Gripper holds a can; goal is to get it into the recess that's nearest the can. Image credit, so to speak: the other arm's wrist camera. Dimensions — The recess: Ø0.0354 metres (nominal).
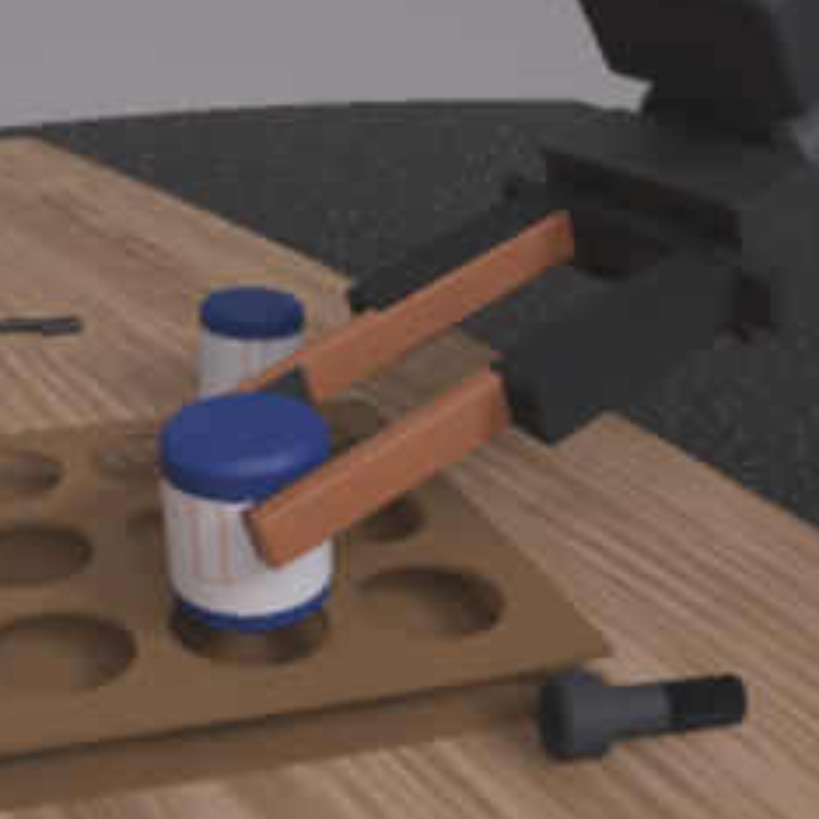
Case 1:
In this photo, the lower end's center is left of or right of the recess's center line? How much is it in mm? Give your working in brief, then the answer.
Lower end at [252, 591], recess at [249, 621]
Gap along the axis ≈ 7.6 mm
Pushed straight in, it lands at [250, 621]
Its miss has a component of 1.3 px right
Scale that way ≈ 4.6 px/mm
Offset = 1.3 / 4.6 = 0.3 mm
=> 0.3 mm right
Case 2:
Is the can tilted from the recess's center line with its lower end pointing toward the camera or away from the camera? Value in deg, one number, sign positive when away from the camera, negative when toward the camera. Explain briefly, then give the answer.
If it were straight, the can would be seen about 59° from end-on
It's seen about 56° from end-on
Its upper end leans 59 - 56 = 3° toward the camera, so its lower end points away from the camera
=> 3
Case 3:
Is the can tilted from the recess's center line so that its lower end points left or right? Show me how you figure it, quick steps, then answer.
Lower end at [252, 591]
30 mm back along its center line: [244, 468]
If it were straight, that would be at [257, 464]
The difference has a component of 12.6 px left
At about 4.95 px/mm, that's 12.6 / 4.95 = 2.5 mm
Its upper end leans asin(2.5 / 30) = 5° that way, so its lower end points right
=> Right
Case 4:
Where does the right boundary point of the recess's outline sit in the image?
[330, 625]
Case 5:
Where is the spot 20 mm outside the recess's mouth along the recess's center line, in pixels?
[253, 540]
